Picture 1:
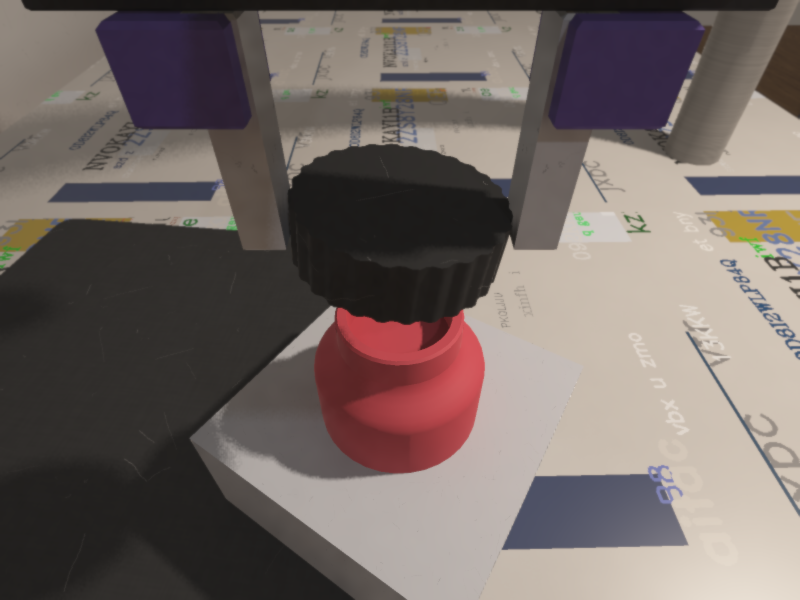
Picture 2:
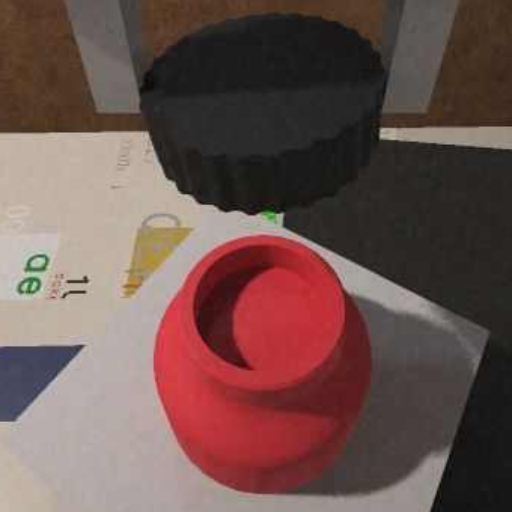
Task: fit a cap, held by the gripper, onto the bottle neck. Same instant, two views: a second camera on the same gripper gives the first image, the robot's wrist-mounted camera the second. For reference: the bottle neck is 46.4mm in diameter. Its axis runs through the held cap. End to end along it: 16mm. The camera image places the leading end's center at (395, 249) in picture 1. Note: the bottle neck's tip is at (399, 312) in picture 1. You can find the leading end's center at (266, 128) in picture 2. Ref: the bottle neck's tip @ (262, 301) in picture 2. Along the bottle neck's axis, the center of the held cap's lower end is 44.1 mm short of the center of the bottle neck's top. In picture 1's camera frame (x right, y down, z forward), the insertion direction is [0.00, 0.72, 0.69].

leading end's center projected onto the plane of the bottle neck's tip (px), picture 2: (265, 239)
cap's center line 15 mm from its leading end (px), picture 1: (402, 199)
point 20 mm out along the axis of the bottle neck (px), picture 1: (399, 269)

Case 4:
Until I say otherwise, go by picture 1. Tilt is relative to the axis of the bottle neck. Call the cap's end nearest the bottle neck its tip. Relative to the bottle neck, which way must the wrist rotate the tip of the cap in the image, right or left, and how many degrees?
Right, 6 degrees

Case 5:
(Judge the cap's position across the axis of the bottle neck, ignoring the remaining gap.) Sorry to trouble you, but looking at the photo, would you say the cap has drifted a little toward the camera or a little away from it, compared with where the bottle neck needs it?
toward

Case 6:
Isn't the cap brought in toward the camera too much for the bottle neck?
Yes
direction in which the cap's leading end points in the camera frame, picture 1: [-0.11, 0.71, 0.69]

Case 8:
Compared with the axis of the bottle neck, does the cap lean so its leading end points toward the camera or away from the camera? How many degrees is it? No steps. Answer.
0 degrees
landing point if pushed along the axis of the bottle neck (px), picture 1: (396, 357)
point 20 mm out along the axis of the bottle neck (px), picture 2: (262, 259)
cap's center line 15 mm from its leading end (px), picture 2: (259, 76)

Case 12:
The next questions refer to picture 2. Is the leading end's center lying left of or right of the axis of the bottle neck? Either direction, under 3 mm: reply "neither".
neither
